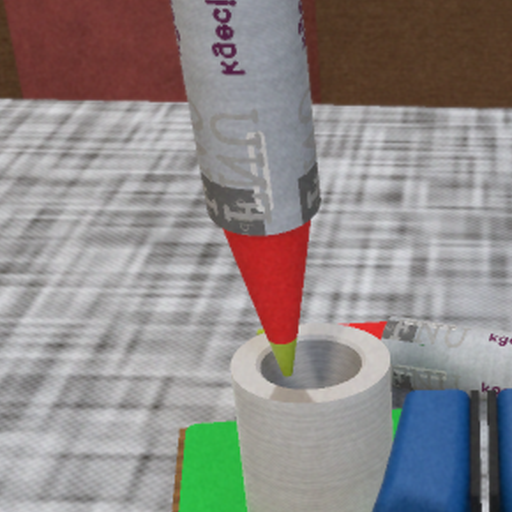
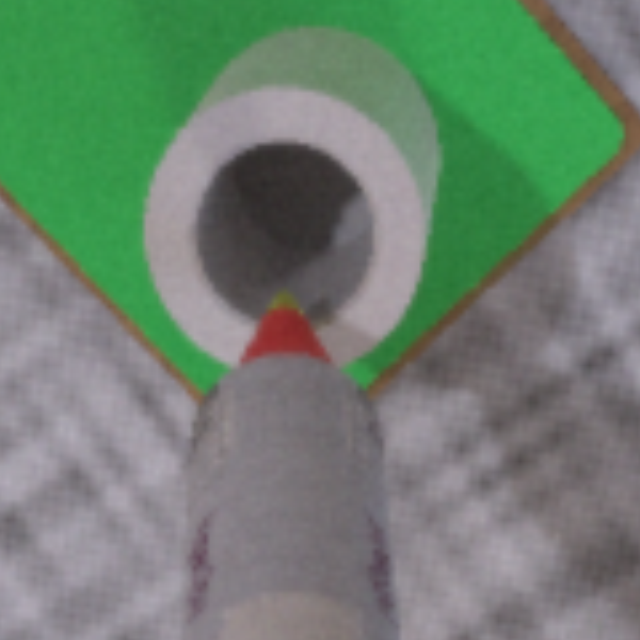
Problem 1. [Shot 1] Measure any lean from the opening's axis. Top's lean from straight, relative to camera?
9.7° toward the camera.

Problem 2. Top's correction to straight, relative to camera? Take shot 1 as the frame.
9.7° away from the camera.

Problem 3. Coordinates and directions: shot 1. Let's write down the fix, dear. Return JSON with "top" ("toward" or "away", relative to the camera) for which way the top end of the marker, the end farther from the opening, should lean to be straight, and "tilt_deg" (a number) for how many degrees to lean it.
{"top": "away", "tilt_deg": 9.7}

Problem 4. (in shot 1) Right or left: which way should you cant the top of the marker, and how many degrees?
Right, 2.0 degrees

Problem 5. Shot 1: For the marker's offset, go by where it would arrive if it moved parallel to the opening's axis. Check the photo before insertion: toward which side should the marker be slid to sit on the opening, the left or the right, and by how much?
The right, 4.2 mm

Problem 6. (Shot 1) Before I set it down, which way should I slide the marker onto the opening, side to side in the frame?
Right

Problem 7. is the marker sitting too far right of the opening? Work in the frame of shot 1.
no

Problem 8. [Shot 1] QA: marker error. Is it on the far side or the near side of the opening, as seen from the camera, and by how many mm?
Near side, 4.2 mm

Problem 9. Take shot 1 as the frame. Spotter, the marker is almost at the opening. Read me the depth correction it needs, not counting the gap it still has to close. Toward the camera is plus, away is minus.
-4.2 mm

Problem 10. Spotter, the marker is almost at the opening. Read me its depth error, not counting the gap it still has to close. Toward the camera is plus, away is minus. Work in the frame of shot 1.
+4.2 mm
